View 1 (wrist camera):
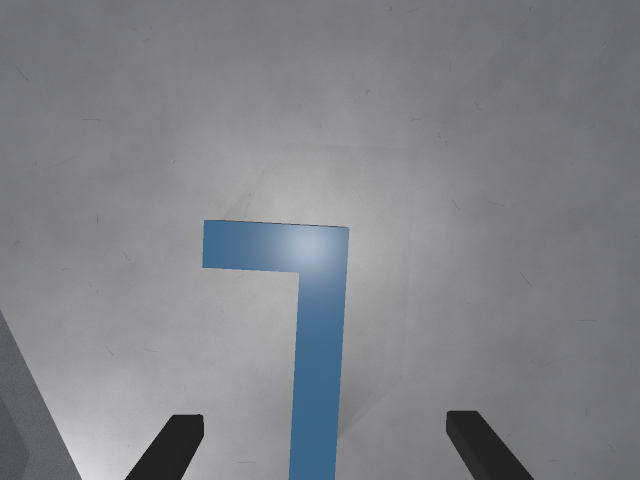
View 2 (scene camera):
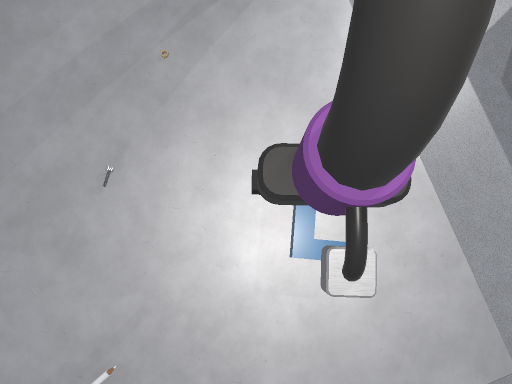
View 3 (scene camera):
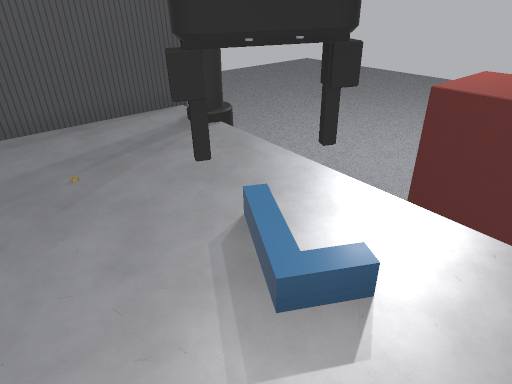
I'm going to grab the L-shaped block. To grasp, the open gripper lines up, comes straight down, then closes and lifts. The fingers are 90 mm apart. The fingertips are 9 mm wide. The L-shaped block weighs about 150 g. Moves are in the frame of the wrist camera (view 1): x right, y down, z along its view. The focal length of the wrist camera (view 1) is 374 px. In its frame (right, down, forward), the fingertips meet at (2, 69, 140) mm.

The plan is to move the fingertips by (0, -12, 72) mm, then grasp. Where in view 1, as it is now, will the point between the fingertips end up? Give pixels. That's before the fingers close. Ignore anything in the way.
(322, 340)

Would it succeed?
Yes.
